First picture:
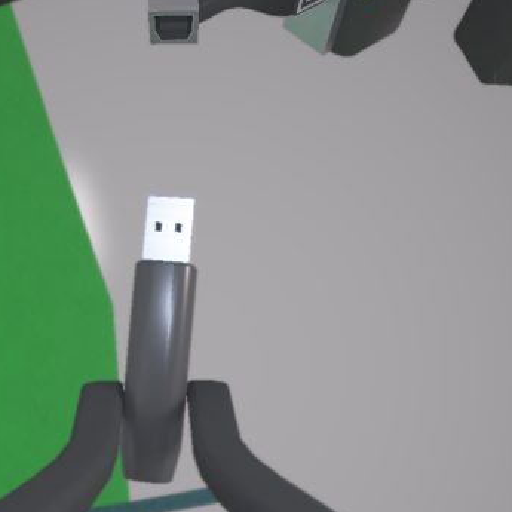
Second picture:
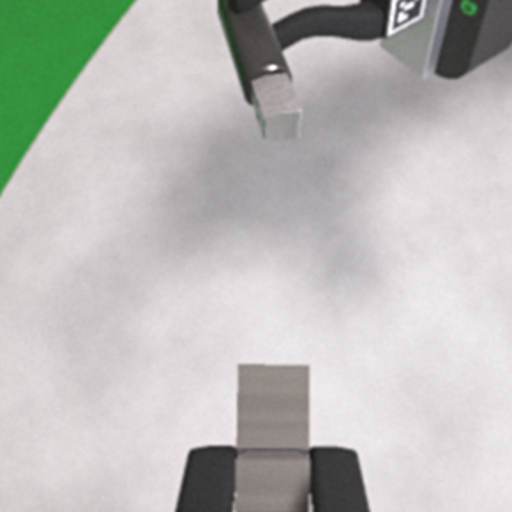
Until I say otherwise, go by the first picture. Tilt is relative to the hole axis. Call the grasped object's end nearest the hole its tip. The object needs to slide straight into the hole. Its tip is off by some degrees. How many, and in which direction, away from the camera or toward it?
14 degrees, toward the camera.
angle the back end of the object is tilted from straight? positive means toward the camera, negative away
-14°
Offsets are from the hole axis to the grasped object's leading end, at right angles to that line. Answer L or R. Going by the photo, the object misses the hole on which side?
L
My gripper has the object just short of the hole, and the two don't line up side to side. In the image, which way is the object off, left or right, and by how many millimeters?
Left, 0.9 mm
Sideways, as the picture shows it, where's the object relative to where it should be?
Too far left
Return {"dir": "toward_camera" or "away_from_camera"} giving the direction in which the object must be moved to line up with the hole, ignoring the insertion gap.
{"dir": "away_from_camera"}
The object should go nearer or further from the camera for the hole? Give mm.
Further, 1.2 mm.
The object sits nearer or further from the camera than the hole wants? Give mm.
Nearer, 1.2 mm.
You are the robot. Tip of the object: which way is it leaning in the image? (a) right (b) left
a
